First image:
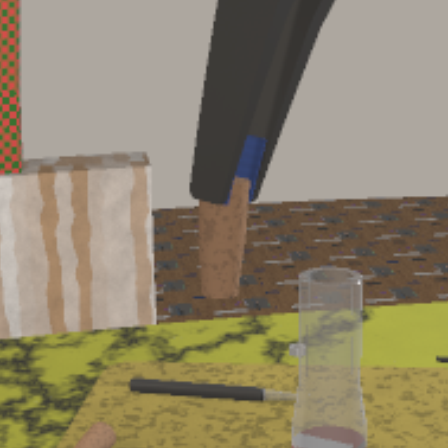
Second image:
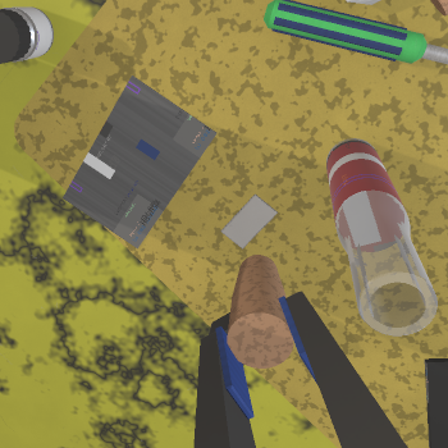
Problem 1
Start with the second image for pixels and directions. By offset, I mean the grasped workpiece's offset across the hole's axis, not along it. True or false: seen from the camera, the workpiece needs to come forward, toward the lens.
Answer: False
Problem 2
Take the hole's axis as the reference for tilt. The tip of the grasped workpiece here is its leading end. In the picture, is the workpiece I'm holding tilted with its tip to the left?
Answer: Yes
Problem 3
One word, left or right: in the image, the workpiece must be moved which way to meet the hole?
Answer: right
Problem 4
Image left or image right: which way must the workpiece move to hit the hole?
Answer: Image right
